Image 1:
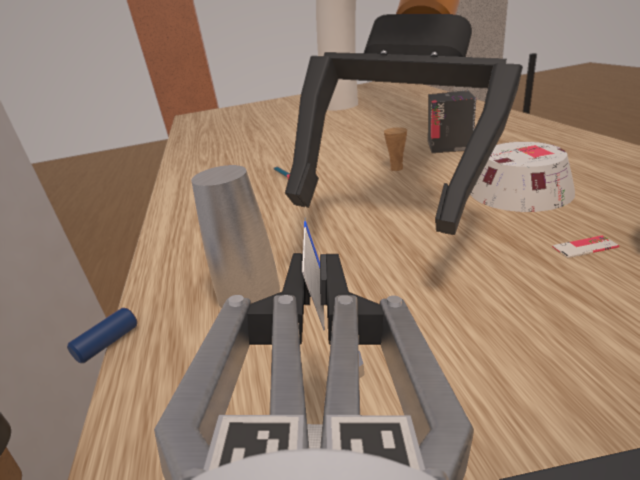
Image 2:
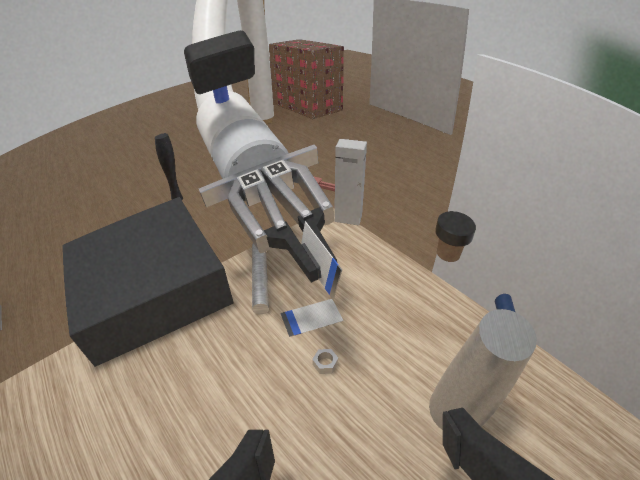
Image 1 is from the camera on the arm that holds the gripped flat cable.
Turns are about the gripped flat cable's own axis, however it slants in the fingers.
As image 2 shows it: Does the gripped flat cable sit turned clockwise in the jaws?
yes

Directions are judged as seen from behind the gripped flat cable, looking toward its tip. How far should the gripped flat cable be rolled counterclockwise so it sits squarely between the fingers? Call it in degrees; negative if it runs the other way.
-17
